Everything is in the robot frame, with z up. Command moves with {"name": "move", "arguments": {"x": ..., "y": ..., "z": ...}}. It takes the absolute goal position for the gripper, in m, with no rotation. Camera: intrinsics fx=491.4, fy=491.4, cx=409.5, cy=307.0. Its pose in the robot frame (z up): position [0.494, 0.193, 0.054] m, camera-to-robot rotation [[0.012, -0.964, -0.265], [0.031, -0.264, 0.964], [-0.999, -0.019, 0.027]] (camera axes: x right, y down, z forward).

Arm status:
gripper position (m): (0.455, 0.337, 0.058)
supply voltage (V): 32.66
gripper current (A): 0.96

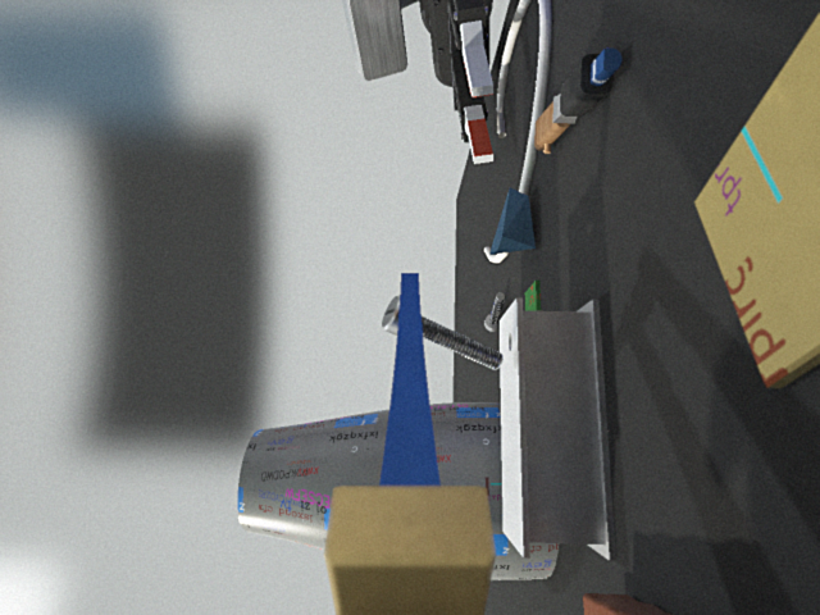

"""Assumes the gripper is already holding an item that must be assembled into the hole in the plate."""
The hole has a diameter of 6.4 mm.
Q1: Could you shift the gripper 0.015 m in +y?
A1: {"name": "move", "arguments": {"x": 0.455, "y": 0.352, "z": 0.058}}
